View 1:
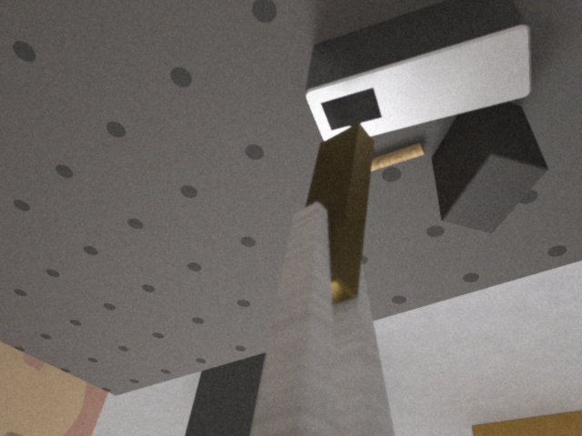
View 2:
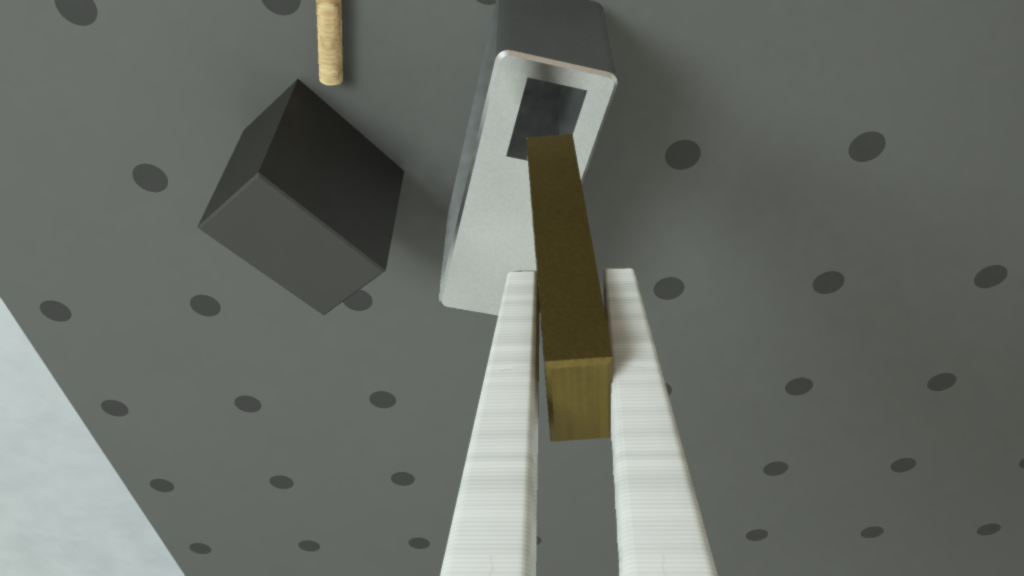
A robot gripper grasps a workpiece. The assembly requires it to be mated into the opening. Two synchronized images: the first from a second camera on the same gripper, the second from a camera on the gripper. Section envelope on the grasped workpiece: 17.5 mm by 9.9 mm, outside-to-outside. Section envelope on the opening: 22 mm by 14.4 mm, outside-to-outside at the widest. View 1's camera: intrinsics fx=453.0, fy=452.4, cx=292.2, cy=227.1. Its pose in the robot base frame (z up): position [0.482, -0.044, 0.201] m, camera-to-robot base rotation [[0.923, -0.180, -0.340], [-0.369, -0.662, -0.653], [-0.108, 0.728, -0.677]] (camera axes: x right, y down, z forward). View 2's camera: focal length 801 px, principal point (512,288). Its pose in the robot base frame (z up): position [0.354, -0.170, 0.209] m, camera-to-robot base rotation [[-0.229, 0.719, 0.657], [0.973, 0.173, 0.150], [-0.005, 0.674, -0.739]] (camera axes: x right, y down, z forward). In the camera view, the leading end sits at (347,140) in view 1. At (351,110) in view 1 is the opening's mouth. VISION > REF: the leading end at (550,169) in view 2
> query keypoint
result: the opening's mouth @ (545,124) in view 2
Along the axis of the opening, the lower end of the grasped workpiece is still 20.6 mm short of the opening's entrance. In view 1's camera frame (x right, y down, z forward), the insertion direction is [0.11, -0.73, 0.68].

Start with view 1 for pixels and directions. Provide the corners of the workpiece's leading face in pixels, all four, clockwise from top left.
(323,141), (358,122), (371,139), (336,156)
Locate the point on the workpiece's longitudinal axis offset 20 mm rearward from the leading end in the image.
(341,175)
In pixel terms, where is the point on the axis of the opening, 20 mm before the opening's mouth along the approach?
(350,139)
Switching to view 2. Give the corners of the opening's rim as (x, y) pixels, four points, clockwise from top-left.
(527,77), (587,90), (561,167), (505,156)
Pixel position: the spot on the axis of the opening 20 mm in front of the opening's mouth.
(547,171)
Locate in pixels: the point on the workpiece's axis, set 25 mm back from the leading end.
(559,234)
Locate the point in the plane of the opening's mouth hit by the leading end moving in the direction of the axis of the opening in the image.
(548,120)
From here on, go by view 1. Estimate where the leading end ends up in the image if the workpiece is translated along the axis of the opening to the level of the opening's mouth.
(348,110)
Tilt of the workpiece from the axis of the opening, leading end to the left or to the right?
right
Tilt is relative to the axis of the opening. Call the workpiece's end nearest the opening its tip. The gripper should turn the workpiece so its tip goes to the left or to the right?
So the tip goes to the left.
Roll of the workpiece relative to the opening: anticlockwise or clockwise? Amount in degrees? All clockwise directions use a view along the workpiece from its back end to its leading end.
18 degrees anticlockwise
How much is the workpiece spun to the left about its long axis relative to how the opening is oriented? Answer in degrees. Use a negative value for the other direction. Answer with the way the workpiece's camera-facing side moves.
18
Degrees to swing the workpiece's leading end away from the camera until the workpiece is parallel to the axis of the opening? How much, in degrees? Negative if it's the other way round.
1
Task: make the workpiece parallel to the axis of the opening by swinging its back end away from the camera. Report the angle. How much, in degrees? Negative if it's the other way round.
-1
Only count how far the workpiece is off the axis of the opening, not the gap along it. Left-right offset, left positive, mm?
1.2 mm
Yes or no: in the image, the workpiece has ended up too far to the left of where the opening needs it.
Yes
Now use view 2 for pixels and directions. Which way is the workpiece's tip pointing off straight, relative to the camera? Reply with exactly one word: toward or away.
away
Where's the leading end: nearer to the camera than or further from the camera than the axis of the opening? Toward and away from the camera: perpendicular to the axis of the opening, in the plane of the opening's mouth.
nearer
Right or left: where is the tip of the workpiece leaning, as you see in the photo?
left
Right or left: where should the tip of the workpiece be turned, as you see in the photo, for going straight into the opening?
right
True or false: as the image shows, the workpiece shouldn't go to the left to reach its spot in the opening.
False
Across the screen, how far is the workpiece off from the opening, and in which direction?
0.7 mm to the right
